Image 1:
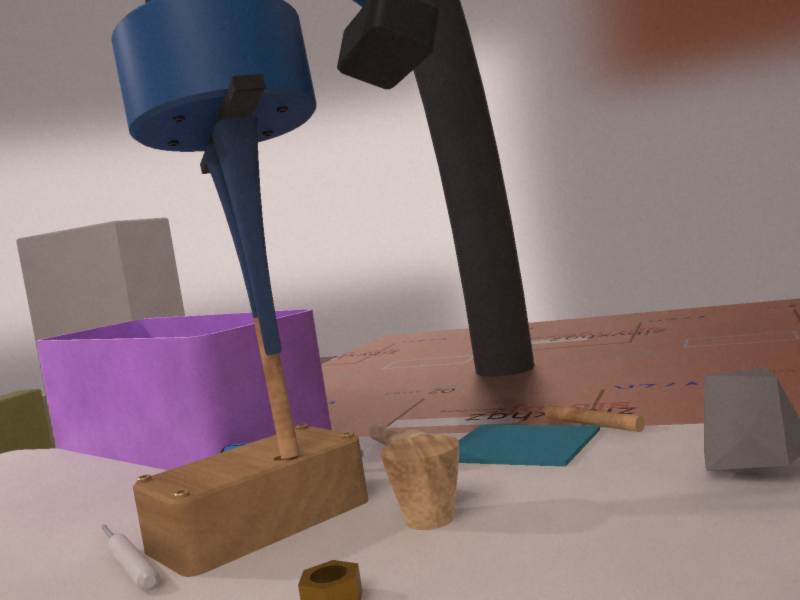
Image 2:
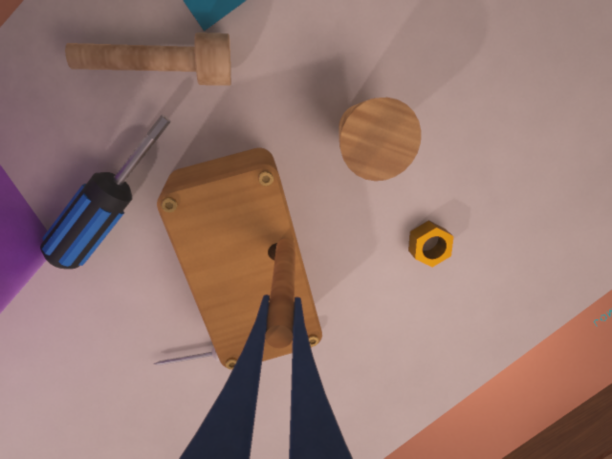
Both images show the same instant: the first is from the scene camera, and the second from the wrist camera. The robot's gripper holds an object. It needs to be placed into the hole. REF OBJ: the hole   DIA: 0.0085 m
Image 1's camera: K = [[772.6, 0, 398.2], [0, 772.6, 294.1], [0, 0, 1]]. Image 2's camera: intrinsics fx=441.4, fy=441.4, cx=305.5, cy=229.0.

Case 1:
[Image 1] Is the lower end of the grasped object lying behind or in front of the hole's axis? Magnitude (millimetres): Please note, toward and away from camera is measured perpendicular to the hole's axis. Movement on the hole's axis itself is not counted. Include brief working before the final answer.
Image 1: tip at (290, 456), hole at (283, 457)
Image 2: tip at (286, 247), hole at (277, 252)
Let g be the gap along the axis, d the offset away from image 1's camera, and s the offset to the right in image 1
s ≈ 3.2 mm
In image 1 it looks 0.0 mm out along the axis: 0.97 g + 0.26 d = 0.0
In image 2 it looks 3.8 mm across the axis (right is positive): -0.91 d + 0.41 s = 3.8
Solving: g = 0.7 mm, d = -2.7 mm
So: in front, 2.7 mm
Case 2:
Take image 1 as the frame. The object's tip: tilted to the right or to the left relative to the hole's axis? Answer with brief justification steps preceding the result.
Tip at (290, 456)
30 mm back along its center line: (276, 387)
If it were straight, that would be at (279, 388)
The difference has a component of 2.2 px to the left
At about 2.35 px/mm, that's 2.2 / 2.35 = 0.9 mm
Its back end leans asin(0.9 / 30) = 2° that way, so its tip points to the right
So: right
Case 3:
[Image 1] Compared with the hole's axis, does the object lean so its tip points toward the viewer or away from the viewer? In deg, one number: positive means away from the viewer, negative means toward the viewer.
-8
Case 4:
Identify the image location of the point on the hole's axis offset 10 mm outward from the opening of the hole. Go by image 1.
(279, 435)
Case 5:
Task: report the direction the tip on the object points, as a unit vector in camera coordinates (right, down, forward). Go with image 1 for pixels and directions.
[0.20, 0.98, -0.04]
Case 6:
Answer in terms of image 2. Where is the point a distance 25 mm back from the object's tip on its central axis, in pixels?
(283, 276)
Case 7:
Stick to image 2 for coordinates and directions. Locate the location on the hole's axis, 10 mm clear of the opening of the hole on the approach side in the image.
(279, 262)
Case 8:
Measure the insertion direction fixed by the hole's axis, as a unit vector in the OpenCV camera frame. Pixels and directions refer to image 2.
[-0.14, -0.39, 0.91]
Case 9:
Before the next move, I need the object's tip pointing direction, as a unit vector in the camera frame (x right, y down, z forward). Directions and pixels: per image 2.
[-0.01, -0.39, 0.92]
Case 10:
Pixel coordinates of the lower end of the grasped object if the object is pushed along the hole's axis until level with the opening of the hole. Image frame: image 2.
(285, 246)
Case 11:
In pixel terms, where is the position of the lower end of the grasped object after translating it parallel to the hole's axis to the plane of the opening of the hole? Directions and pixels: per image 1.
(290, 457)
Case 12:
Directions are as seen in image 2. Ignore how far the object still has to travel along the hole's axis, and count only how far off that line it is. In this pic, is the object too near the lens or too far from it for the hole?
Too near
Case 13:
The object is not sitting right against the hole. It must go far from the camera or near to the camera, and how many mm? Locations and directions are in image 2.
Far from the camera, by 1.7 mm.
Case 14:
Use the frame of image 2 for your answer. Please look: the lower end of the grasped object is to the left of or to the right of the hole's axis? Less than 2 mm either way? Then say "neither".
right
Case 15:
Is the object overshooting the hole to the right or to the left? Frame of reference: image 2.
right
